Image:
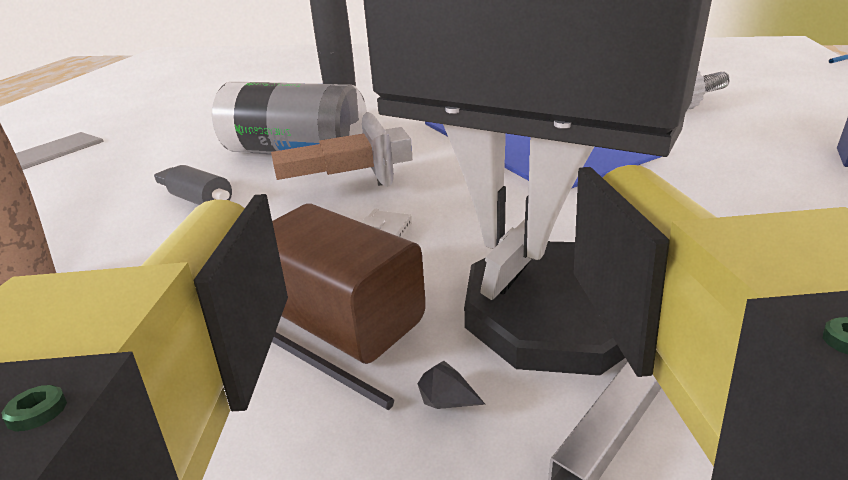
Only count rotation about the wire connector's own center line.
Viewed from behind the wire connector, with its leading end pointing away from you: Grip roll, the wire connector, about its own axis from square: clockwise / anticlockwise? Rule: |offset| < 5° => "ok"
clockwise
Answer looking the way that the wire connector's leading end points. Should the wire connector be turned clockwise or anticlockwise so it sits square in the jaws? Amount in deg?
anticlockwise, 9°
